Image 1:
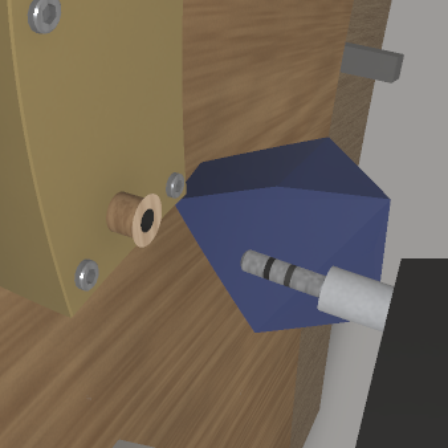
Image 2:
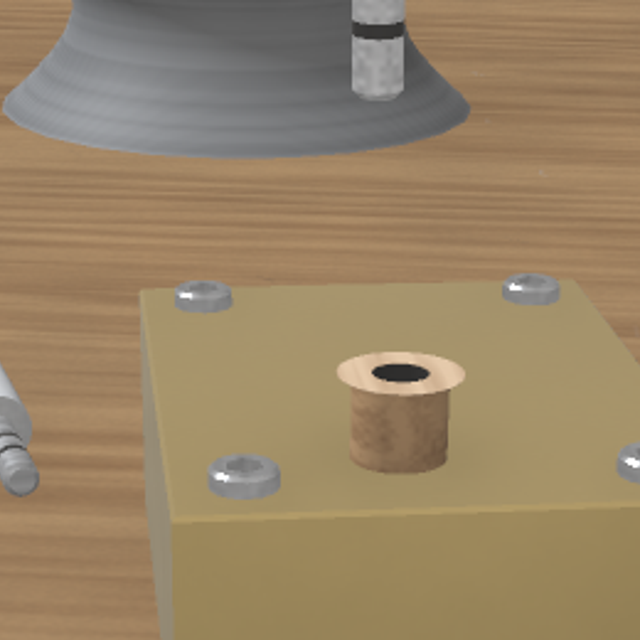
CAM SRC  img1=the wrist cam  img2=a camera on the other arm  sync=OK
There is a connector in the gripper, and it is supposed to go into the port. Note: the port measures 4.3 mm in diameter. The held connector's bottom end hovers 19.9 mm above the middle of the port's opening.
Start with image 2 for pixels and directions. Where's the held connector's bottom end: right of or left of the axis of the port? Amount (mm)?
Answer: left, 2.2 mm
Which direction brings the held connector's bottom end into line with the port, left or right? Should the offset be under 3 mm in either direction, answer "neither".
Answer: neither
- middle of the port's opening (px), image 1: (147, 220)
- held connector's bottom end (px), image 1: (243, 259)
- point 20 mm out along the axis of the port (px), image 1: (250, 250)
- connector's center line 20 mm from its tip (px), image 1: (363, 300)
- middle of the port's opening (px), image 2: (400, 373)
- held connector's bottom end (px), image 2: (377, 96)
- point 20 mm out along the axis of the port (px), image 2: (409, 93)
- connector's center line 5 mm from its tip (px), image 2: (378, 21)
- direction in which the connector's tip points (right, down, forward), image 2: [0.00, 0.86, 0.51]
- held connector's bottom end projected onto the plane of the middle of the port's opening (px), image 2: (371, 374)
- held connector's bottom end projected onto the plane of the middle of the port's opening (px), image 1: (140, 228)
